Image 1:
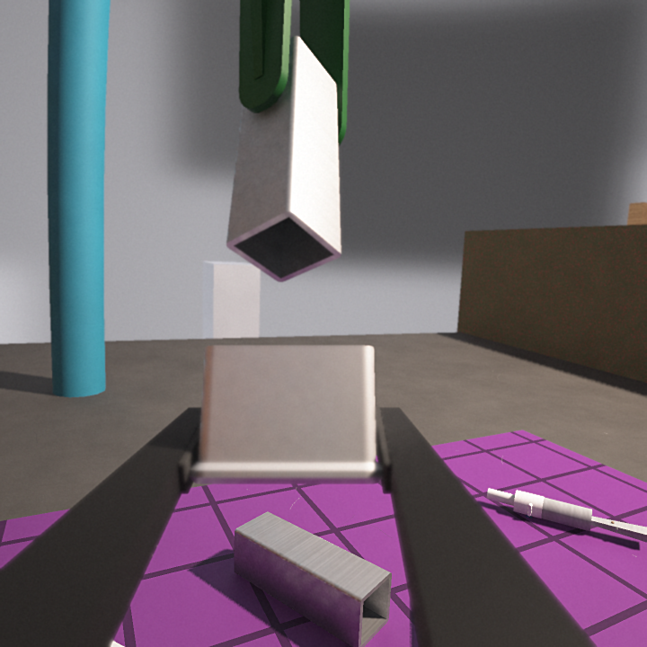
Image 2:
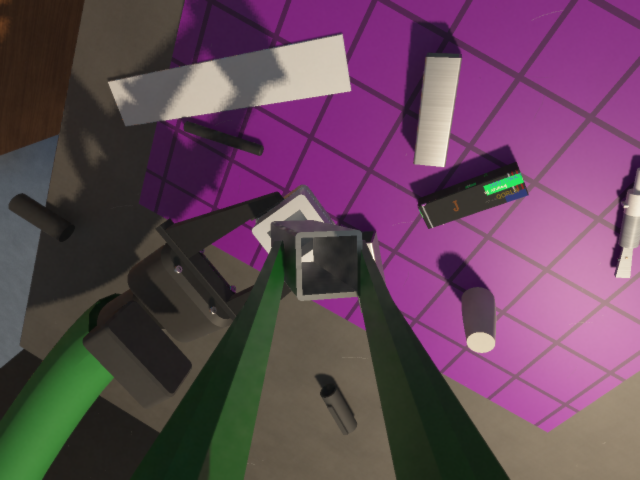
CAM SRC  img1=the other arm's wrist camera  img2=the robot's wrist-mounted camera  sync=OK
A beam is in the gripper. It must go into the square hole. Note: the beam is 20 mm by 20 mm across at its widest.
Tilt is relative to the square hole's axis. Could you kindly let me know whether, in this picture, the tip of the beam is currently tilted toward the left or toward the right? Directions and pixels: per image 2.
The tip is tilted toward the left.
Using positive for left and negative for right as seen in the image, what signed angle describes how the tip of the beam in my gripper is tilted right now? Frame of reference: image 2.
11°
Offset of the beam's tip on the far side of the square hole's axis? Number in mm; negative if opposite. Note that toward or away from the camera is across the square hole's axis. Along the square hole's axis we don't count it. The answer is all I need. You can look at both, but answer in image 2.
-5
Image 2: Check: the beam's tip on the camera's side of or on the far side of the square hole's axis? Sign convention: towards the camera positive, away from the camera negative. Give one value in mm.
5
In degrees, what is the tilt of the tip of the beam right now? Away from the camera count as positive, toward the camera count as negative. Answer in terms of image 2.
+13°
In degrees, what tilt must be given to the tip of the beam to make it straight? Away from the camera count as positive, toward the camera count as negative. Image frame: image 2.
-13°
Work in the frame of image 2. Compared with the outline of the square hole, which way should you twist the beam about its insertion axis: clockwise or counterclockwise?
Twist it counterclockwise.
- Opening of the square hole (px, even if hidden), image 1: (294, 358)
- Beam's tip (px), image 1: (284, 250)
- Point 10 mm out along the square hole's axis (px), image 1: (295, 314)
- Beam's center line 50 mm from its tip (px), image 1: (290, 109)
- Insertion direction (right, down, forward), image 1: [0.00, 0.98, -0.22]
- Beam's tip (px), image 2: (294, 243)
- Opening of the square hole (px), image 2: (295, 237)
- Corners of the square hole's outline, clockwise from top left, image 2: (266, 232), (299, 209), (323, 241), (291, 264)
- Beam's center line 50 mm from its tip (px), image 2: (319, 259)
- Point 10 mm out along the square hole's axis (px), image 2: (294, 242)
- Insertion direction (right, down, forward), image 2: [0.00, -0.27, 0.96]
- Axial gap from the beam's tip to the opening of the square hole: 26 mm
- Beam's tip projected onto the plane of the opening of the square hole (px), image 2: (297, 228)
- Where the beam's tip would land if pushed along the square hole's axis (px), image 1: (282, 360)
